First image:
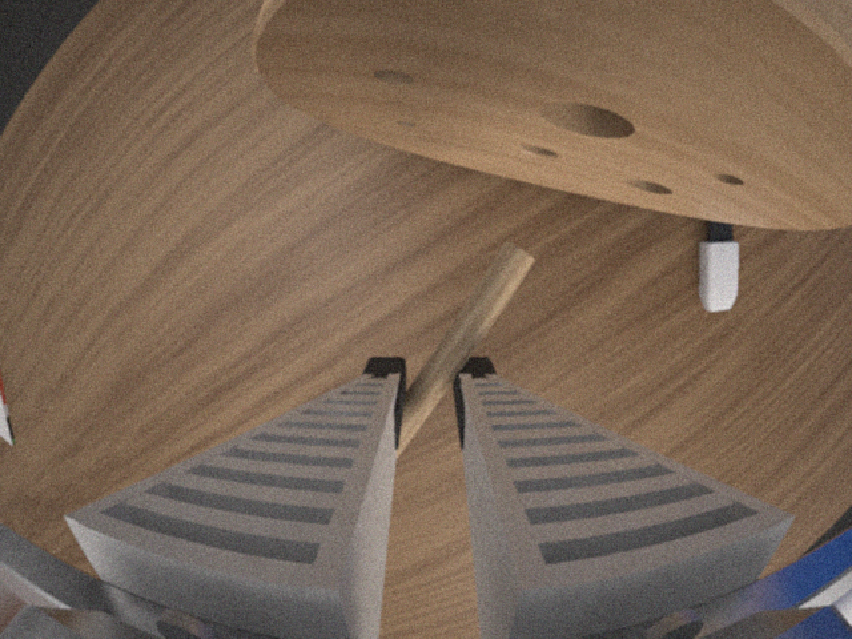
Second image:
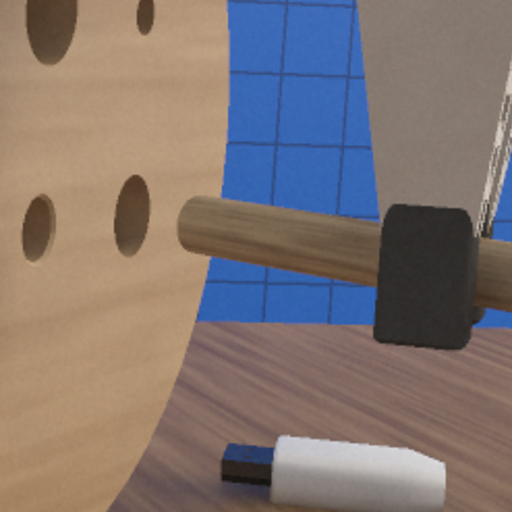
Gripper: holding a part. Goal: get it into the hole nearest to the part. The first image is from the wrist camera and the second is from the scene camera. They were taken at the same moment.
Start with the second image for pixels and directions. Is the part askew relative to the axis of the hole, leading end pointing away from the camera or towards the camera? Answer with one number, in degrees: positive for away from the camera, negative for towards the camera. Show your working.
If it were straight, the part would be seen about 68° from end-on
It's seen about 46° from end-on
Its rear end leans 68 - 46 = 22° towards the camera, so its leading end points away from the camera
Final answer: +22

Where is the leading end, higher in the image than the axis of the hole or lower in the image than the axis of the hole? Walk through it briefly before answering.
Leading end at (197, 224), hole at (39, 230)
Gap along the axis ≈ 22.4 mm
Pushed straight in, it lands at (40, 207)
Its miss has a component of 23.1 px up in the image
Scale that way ≈ 7.52 px/mm
Offset = 23.1 / 7.52 = 3.1 mm
Final answer: Higher

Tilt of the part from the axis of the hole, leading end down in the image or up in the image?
Up

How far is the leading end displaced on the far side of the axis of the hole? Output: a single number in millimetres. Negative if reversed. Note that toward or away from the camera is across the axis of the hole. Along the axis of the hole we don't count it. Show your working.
The second image: leading end at (197, 224), hole at (39, 230)
The first image: leading end at (520, 250), hole at (537, 152)
Let g be the gap along the axis, d the offset away from the second image's camera, and s the offset downward in the second image
s ≈ -3.1 mm
In the second image it looks 19.7 mm out along the axis: 0.89 g + 0.45 d = 19.7
In the first image it looks 0.7 mm across the axis (right is positive): 0.94 d - 0.34 s = 0.7
Solving: g = 22.3 mm, d = -0.4 mm
Final answer: -0.4
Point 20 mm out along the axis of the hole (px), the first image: (520, 238)
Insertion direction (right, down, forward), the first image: [0.19, -0.96, -0.23]
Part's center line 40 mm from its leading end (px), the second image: (464, 269)
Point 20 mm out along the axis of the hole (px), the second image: (178, 246)
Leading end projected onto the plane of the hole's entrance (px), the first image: (540, 149)

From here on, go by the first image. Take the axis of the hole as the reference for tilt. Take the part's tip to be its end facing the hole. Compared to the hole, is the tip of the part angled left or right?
Right.

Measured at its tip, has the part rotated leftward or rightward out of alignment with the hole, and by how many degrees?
Rightward, 21°
